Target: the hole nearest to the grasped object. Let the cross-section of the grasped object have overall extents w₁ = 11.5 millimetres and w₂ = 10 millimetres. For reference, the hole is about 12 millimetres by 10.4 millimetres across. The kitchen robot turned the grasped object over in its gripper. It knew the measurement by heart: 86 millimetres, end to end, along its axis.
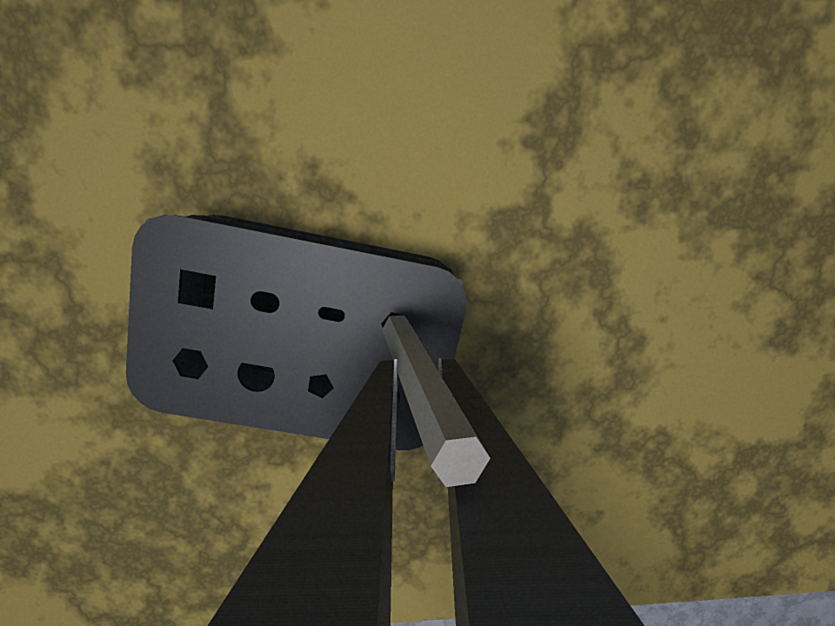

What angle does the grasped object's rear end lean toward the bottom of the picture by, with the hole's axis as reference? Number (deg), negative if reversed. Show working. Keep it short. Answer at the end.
Tip at (397, 328)
50 mm back along its center line: (423, 382)
If it were straight, that would be at (396, 378)
The difference has a component of 5.4 px toward the bottom of the picture
At about 3.51 px/mm, that's 5.4 / 3.51 = 1.5 mm
Its rear end leans asin(1.5 / 50) = 2° that way, so its tip points toward the top of the picture
Answer: 2
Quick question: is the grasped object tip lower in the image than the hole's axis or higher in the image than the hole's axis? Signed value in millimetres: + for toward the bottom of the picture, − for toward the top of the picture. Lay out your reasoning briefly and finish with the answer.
Tip at (397, 328), hole at (396, 326)
Gap along the axis ≈ 10.9 mm
Pushed straight in, it lands at (397, 321)
Its miss has a component of 5.1 px toward the top of the picture
Scale that way ≈ 2.37 px/mm
Offset = 5.1 / 2.37 = 2.2 mm
Answer: -2.2
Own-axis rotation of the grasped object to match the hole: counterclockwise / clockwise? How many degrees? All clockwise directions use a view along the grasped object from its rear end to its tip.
13 degrees clockwise
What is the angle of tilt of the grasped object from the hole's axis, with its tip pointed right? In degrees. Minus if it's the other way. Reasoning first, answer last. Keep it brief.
Tip at (397, 328)
50 mm back along its center line: (423, 382)
If it were straight, that would be at (396, 378)
The difference has a component of 27.0 px right
At about 3.76 px/mm, that's 27.0 / 3.76 = 7.2 mm
Its rear end leans asin(7.2 / 50) = 8° that way, so its tip points left
Answer: -8
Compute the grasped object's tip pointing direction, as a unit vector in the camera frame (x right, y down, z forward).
[-0.18, -0.26, 0.95]
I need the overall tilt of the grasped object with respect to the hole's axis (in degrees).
8
